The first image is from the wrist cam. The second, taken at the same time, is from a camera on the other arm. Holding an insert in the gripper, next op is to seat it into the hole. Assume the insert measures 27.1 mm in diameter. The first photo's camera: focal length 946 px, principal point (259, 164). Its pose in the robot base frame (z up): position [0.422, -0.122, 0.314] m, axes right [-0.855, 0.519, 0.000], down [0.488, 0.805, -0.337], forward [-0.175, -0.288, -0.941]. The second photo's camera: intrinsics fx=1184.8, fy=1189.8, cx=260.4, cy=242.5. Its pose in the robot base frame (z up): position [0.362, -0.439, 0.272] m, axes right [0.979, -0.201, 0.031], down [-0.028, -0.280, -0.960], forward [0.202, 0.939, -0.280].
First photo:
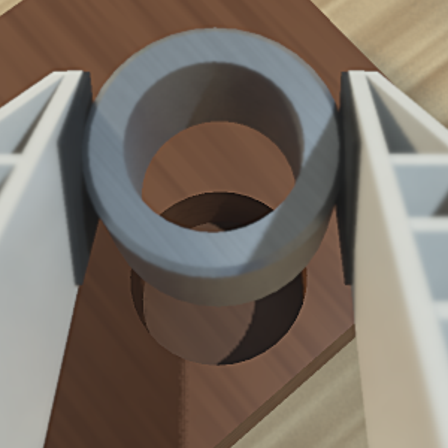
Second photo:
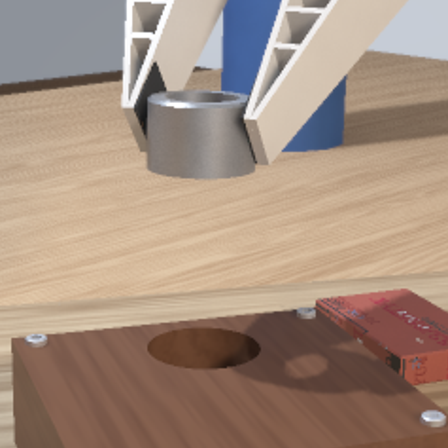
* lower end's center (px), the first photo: (219, 193)
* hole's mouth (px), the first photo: (218, 275)
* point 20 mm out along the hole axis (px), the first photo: (213, 244)
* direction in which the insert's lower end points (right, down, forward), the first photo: [-0.01, 0.31, 0.95]
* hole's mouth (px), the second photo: (203, 347)
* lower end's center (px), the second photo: (201, 168)
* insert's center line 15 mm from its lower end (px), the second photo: (202, 107)
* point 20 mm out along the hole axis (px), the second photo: (205, 273)
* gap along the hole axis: 46.9 mm
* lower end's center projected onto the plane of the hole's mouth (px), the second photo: (198, 345)
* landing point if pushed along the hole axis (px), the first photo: (230, 280)
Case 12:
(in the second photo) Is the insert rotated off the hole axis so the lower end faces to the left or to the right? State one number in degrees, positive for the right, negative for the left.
0.1
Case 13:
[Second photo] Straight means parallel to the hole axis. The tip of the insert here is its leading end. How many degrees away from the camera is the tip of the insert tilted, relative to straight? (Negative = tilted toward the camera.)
-1.6°
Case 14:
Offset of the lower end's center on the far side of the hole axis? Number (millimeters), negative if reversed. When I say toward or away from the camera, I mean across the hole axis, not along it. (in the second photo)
1.5
